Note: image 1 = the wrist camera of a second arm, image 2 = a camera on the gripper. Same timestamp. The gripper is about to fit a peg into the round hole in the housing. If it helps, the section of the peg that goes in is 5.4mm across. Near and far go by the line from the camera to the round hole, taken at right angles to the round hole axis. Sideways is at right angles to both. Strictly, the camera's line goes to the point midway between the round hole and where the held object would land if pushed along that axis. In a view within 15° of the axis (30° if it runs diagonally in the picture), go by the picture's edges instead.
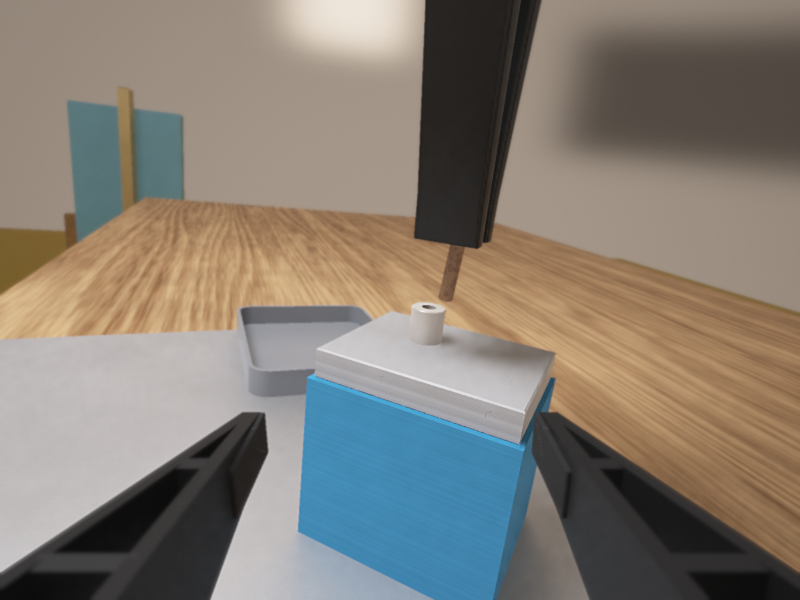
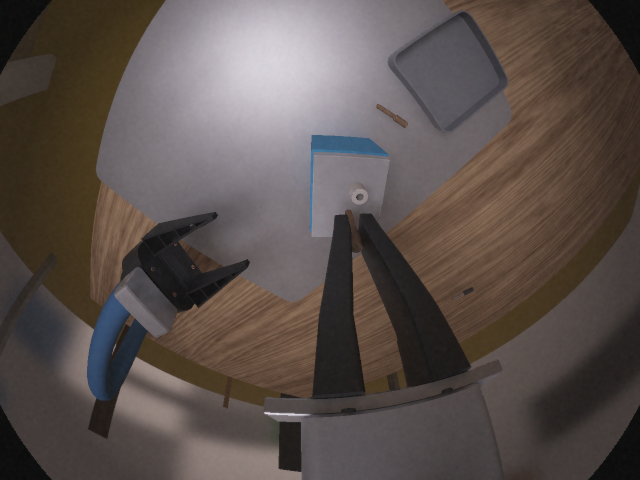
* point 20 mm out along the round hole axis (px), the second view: (365, 209)
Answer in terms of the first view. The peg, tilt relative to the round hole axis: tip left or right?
left
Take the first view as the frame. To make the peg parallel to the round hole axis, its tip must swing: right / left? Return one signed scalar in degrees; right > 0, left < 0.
5
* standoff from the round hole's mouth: 7.1 mm
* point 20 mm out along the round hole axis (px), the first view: (435, 258)
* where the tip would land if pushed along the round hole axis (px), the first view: (442, 318)
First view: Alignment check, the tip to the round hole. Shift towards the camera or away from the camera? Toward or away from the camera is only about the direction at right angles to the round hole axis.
away
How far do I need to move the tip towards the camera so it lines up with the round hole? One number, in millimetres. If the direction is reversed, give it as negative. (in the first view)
-11.9
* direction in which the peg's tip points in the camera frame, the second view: [-0.04, -0.66, 0.75]
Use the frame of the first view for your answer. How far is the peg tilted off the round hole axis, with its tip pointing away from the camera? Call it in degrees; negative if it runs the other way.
1
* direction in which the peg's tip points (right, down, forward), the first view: [-0.19, 0.94, 0.30]
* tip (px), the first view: (445, 300)
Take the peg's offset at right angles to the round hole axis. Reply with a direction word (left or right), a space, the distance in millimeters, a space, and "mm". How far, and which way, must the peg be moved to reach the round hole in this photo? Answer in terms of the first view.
left 5.8 mm
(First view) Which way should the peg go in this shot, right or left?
It should go left.
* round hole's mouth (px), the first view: (429, 307)
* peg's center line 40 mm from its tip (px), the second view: (356, 247)
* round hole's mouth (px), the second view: (359, 197)
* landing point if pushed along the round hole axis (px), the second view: (347, 207)
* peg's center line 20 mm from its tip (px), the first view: (456, 248)
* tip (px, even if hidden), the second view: (348, 211)
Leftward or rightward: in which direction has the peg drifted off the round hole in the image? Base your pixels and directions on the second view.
Leftward
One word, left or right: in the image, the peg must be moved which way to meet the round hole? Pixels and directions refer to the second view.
right
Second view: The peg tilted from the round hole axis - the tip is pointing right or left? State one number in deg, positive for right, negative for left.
1
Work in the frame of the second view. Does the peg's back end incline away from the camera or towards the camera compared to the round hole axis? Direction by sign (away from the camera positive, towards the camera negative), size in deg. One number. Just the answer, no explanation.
5
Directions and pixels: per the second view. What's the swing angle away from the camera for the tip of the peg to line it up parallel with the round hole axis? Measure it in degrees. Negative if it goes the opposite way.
5
